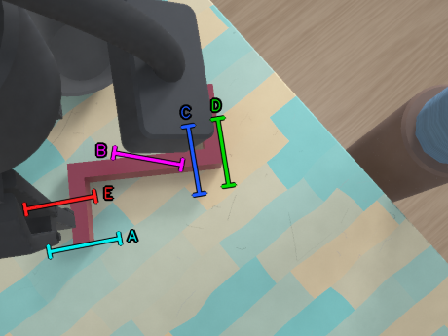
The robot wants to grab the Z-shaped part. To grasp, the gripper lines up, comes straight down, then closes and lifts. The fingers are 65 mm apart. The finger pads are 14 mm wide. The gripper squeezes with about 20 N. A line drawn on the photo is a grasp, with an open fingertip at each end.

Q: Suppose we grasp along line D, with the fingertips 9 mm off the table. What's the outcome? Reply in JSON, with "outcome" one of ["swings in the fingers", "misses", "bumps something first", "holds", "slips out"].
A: {"outcome": "bumps something first"}
